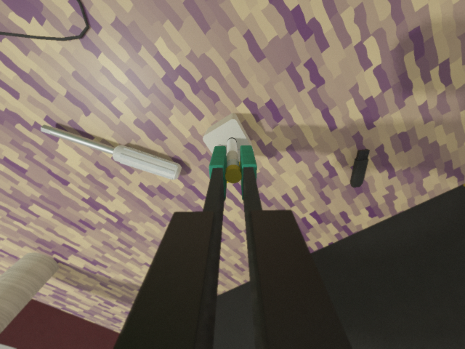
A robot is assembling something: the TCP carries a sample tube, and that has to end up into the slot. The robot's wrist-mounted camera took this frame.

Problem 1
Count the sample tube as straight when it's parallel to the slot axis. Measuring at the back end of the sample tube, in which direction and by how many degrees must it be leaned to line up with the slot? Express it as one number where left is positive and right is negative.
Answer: +2°
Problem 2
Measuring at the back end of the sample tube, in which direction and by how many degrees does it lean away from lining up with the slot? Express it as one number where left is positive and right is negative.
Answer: -2°
